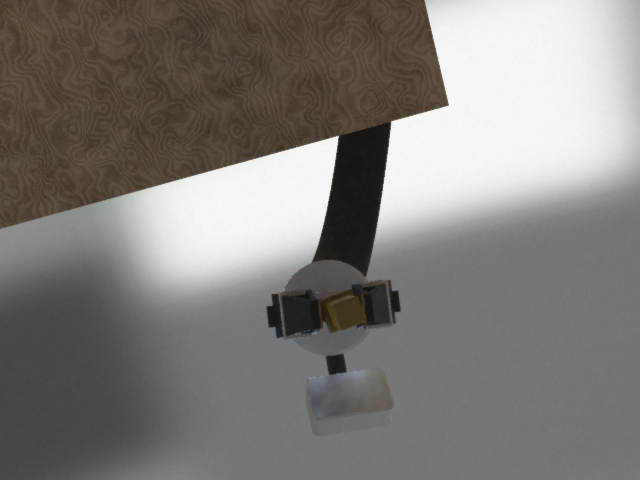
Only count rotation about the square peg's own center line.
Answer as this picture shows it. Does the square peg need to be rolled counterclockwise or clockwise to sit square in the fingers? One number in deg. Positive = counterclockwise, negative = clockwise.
-14
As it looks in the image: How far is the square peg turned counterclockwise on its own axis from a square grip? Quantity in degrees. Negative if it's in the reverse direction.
14
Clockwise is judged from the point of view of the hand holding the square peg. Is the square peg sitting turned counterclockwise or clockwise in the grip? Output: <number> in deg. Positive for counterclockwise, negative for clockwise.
-14
